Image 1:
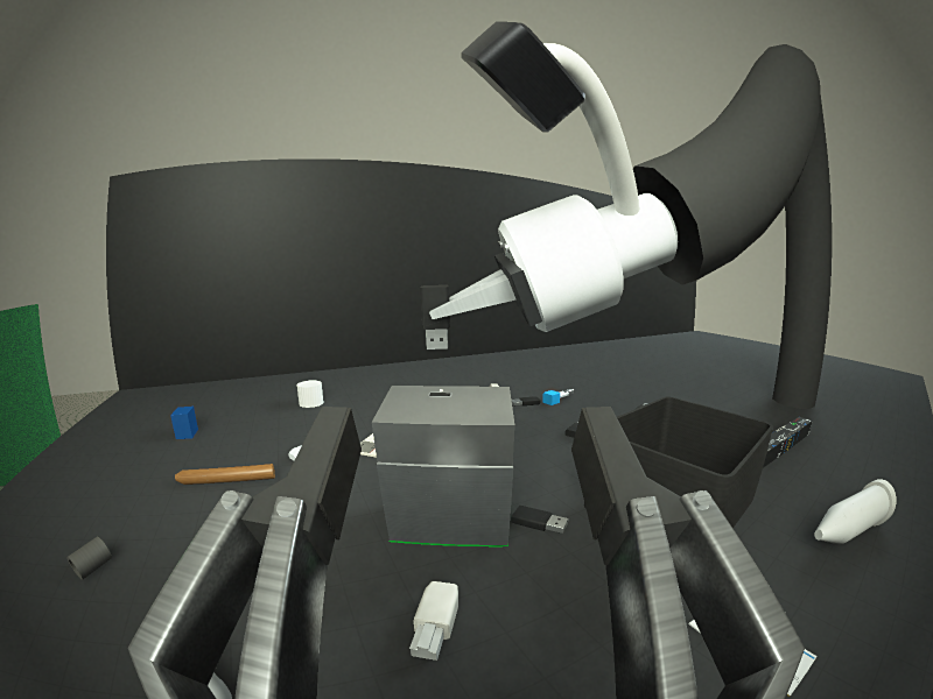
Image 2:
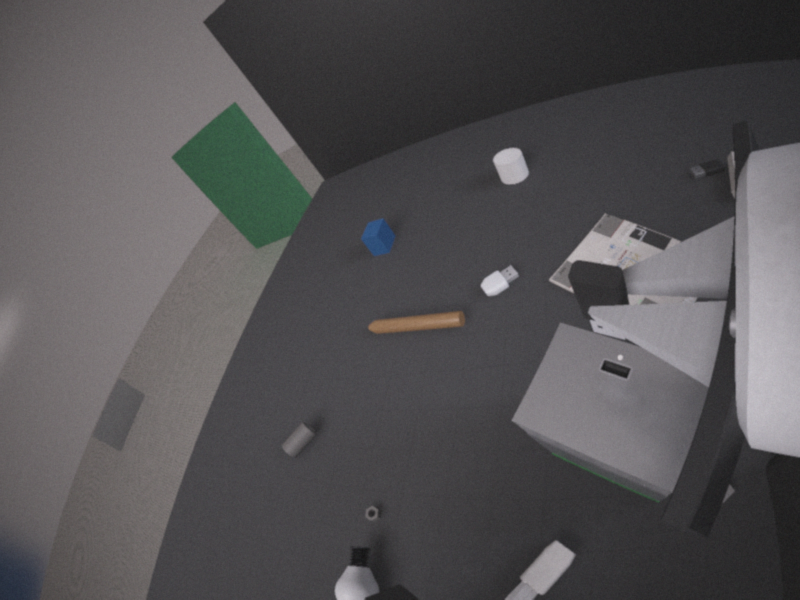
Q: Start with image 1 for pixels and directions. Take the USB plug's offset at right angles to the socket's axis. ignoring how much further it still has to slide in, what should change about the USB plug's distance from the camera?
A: make it closer

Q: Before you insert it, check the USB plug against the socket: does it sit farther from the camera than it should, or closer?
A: Farther

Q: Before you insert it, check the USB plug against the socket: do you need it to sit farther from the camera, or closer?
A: Closer
